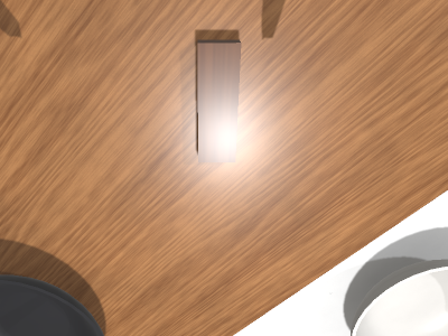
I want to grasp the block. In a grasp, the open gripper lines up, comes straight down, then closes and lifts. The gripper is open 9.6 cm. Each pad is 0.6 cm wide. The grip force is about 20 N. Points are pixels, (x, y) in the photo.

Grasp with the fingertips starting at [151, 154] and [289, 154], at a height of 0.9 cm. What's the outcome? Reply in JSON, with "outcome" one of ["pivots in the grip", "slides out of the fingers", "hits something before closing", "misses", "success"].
{"outcome": "success"}
